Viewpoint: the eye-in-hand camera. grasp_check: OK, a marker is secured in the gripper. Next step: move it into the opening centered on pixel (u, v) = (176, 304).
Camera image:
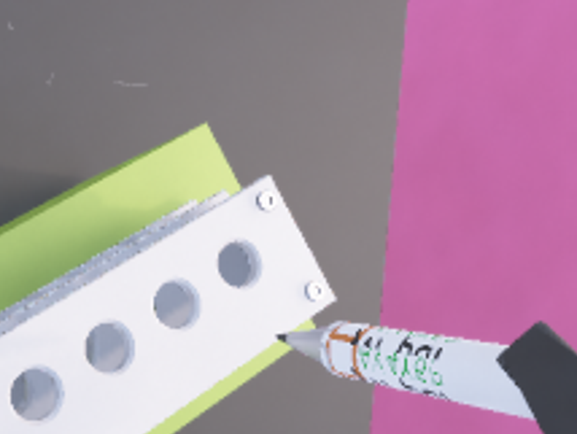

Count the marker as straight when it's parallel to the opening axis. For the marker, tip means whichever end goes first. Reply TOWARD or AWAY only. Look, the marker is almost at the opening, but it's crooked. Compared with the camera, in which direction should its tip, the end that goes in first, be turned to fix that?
AWAY

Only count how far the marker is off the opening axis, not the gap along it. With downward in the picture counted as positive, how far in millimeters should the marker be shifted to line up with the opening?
-9 mm

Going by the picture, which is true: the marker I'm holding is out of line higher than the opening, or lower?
lower

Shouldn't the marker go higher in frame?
Yes

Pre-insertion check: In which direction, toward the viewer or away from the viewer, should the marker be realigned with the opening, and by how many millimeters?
Toward the viewer, 13 mm

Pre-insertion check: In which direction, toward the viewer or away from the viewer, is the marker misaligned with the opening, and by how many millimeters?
Away from the viewer, 13 mm

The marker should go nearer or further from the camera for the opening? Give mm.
Nearer, 13 mm.

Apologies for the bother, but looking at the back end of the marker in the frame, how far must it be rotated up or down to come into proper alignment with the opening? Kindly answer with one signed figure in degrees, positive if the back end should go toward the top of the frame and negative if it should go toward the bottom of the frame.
+7°

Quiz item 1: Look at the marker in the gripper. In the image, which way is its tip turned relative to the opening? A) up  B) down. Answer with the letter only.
A
